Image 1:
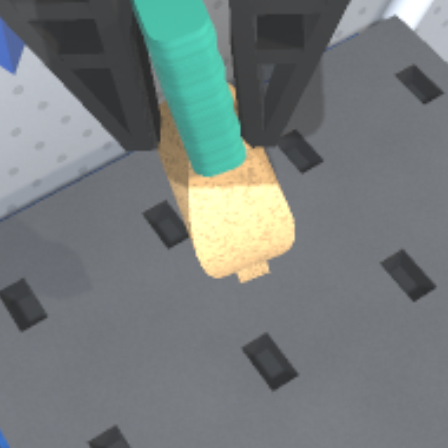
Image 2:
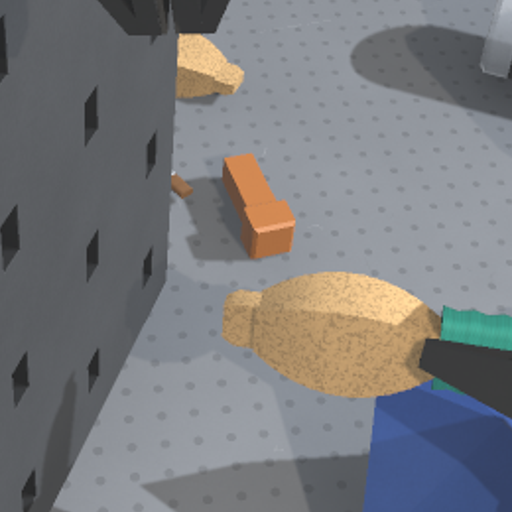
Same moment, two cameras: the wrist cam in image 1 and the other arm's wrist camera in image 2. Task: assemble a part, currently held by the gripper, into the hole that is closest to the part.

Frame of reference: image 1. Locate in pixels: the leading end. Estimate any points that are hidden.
[246, 257]

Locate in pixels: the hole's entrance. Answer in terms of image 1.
[269, 361]

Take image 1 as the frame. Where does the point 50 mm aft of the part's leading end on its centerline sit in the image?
[191, 81]

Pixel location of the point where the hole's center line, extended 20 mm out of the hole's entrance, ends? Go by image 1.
[264, 306]

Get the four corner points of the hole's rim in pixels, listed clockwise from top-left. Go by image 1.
[241, 347], [266, 332], [298, 374], [273, 390]

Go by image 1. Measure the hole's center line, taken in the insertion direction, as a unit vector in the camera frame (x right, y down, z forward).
[0.02, 0.57, 0.82]

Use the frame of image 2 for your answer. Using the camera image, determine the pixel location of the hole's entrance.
[92, 256]

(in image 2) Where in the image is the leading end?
[224, 315]

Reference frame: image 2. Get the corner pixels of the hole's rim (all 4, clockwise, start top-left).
[98, 229], [98, 265], [87, 284], [86, 248]

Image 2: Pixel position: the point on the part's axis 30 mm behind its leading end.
[375, 338]

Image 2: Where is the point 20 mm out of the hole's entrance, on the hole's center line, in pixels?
[187, 285]

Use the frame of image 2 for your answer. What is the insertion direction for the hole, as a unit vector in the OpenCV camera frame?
[-0.95, -0.26, 0.16]

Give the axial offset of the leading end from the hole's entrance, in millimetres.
28 mm

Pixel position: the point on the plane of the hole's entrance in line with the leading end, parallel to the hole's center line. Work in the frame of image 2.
[91, 275]

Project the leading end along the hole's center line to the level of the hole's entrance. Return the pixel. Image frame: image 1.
[255, 338]

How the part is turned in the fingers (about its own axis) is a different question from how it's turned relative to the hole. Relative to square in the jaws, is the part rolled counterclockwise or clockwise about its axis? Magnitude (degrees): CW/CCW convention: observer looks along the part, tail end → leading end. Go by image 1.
counterclockwise, 20.2°

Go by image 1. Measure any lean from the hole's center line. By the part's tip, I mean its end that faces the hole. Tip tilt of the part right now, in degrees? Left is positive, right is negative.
-4.7°

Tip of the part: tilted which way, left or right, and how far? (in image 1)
4.7° to the right

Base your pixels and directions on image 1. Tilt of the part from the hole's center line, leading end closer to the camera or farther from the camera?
farther

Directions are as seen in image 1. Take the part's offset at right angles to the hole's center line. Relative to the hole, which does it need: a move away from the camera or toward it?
toward

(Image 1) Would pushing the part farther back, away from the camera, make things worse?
Yes

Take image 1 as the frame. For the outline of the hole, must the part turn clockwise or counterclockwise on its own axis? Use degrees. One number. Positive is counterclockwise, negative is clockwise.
13.8

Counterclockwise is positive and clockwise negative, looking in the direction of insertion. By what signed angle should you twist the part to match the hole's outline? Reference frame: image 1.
+13.8°

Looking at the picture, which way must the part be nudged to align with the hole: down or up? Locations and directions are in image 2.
Up
